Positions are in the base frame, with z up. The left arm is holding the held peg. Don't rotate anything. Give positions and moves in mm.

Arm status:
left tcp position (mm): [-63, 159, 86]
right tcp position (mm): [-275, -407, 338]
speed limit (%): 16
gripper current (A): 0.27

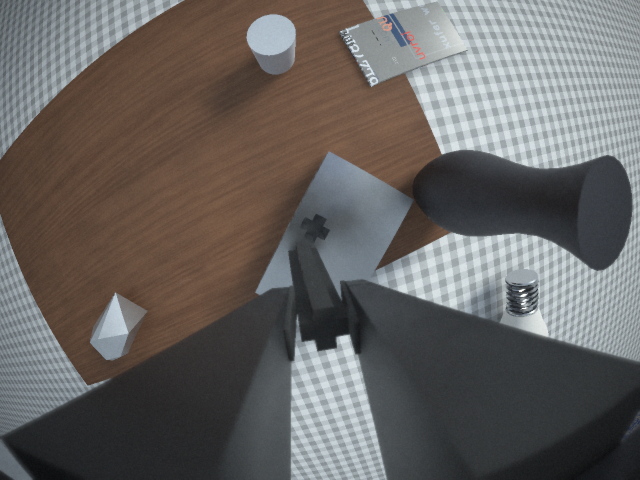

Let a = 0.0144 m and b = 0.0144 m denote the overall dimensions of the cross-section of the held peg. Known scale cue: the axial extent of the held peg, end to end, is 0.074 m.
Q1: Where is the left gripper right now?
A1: [-63, 159, 86]

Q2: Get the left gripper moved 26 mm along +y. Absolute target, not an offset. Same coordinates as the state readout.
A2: [-63, 185, 86]
